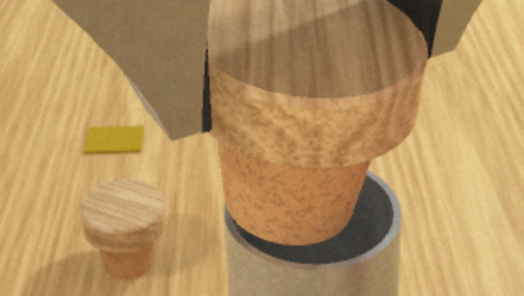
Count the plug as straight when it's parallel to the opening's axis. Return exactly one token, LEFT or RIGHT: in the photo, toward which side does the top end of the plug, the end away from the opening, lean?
RIGHT
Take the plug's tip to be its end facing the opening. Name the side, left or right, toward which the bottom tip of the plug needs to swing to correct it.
right
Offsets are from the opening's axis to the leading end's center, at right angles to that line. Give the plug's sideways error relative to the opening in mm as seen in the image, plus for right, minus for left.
-4.1 mm
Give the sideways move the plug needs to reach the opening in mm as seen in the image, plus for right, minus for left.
+4.1 mm
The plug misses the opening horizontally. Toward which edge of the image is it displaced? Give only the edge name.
left
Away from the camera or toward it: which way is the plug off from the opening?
away
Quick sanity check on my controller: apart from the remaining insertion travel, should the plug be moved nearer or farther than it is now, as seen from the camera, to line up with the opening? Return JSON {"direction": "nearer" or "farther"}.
{"direction": "nearer"}
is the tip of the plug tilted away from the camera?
yes
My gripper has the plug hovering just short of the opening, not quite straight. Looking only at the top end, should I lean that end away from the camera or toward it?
Away from the camera.
